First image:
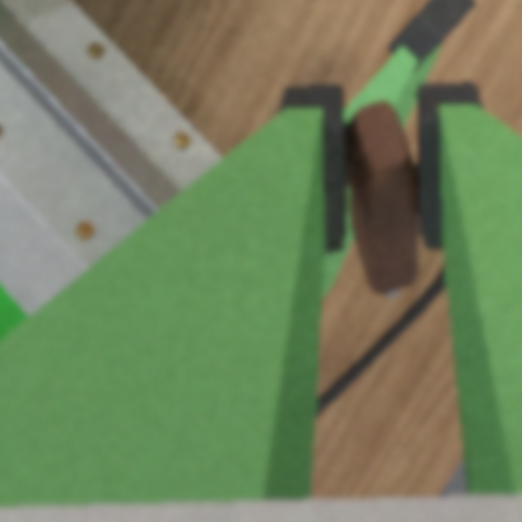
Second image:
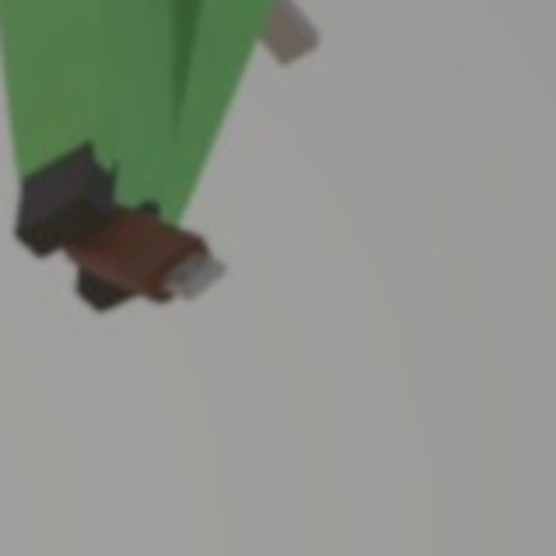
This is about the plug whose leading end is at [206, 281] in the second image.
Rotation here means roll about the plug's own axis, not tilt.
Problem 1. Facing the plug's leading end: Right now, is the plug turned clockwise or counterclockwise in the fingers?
clockwise
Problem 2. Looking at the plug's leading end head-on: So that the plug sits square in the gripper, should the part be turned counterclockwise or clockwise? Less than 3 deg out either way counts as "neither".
counterclockwise
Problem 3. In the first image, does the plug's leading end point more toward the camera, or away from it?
away
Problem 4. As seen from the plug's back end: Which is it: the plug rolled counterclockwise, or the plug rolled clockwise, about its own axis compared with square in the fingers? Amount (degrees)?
counterclockwise, 15.8 deg
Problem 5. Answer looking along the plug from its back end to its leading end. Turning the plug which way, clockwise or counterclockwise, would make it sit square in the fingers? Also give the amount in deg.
clockwise, 15.8 deg
